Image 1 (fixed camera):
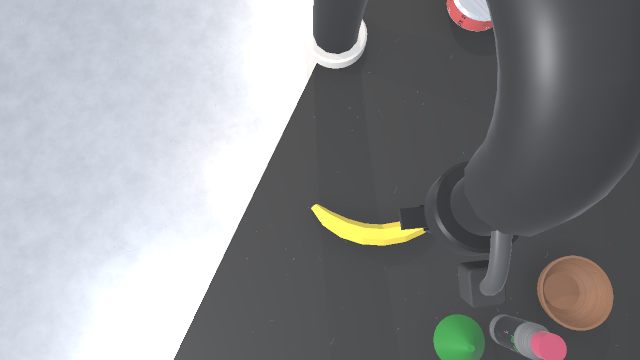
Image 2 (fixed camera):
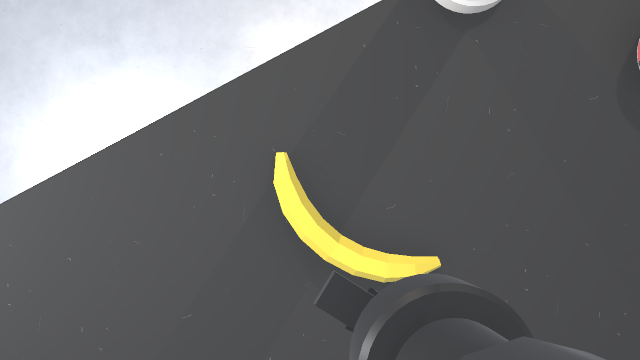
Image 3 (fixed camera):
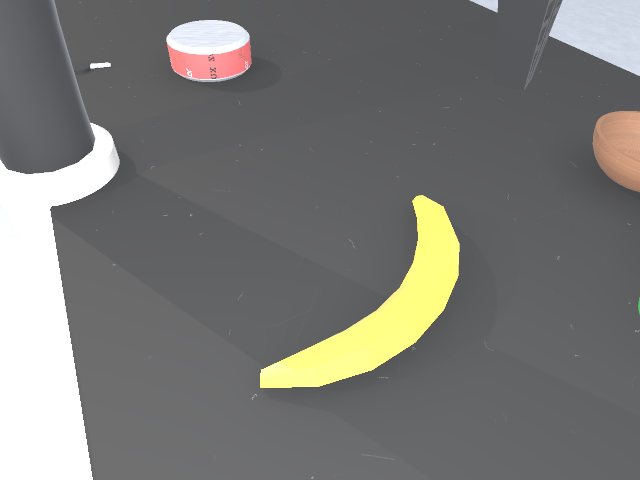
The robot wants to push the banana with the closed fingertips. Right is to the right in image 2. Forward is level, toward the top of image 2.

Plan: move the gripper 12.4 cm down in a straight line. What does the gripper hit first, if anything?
The banana
